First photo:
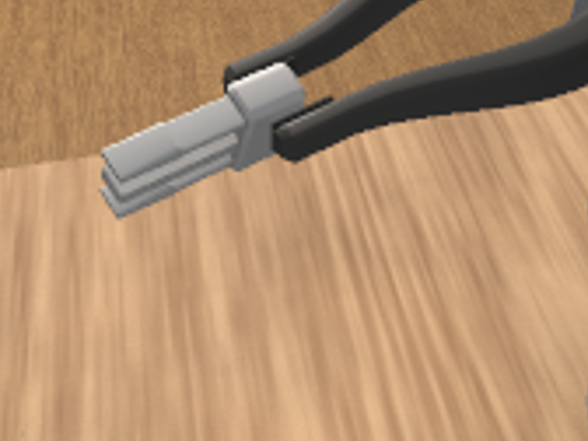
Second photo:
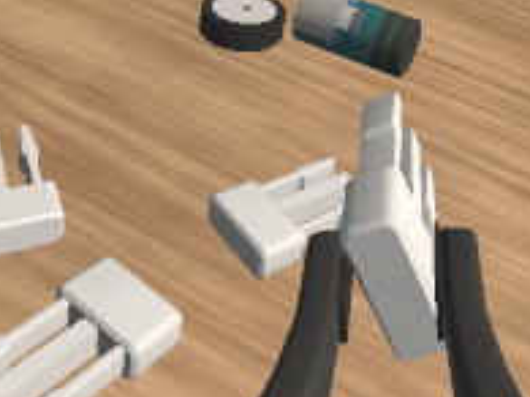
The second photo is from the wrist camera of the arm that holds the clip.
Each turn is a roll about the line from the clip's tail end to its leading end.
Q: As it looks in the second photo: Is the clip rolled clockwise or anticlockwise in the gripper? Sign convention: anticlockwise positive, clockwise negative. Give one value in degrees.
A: 19
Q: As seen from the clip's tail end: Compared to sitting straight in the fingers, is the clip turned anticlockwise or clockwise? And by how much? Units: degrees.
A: 19° anticlockwise
